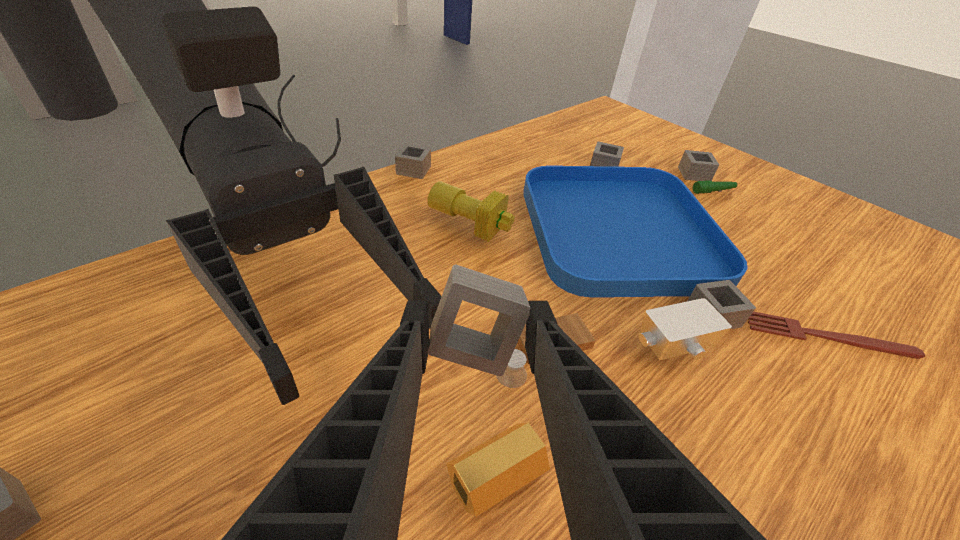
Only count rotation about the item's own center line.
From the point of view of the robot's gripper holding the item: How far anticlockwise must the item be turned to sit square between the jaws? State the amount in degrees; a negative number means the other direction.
19.6
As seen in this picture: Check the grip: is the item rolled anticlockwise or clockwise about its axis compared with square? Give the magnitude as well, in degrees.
19.6 deg clockwise
